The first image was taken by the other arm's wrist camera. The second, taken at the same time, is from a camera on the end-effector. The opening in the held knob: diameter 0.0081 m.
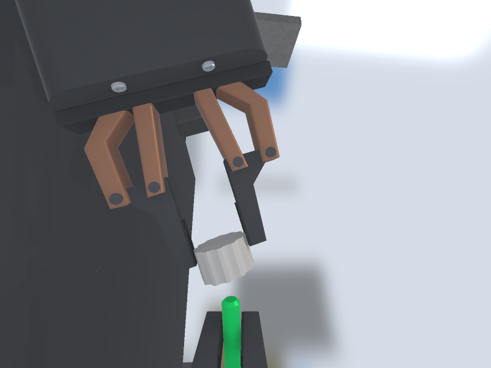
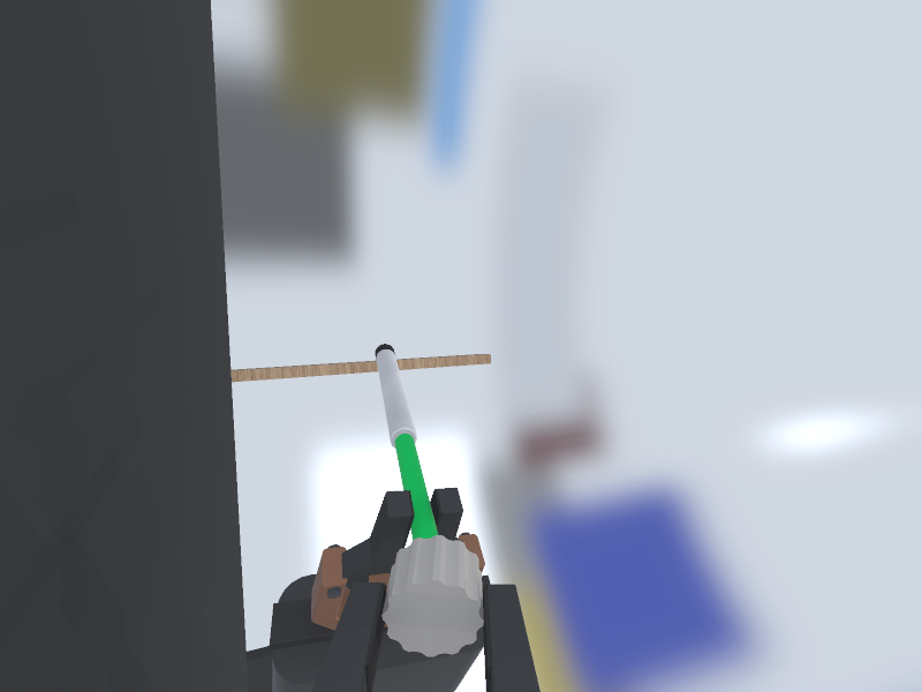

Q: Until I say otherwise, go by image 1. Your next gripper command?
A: Swing the held knob's tail end 15° to the right and 4° nearer to the camera, pivoting on its leading end. Shift the held knob 5.0 mm nearer to the camera. Then slide it straight on.
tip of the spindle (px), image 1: [230, 299]
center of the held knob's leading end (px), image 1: [228, 271]
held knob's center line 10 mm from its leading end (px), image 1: [222, 249]
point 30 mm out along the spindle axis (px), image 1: [227, 229]
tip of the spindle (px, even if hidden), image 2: [429, 554]
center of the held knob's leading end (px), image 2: [436, 571]
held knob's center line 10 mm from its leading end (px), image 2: [434, 604]
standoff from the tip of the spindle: 10.0 mm
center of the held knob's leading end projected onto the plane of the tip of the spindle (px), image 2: [429, 541]
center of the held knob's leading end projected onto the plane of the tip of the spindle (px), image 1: [229, 292]
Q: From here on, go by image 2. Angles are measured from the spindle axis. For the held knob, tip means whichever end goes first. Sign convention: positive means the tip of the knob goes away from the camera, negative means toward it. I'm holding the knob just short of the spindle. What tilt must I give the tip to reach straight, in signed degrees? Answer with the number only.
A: -7
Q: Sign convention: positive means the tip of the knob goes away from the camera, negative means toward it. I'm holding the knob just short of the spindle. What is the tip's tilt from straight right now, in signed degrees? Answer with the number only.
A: 7
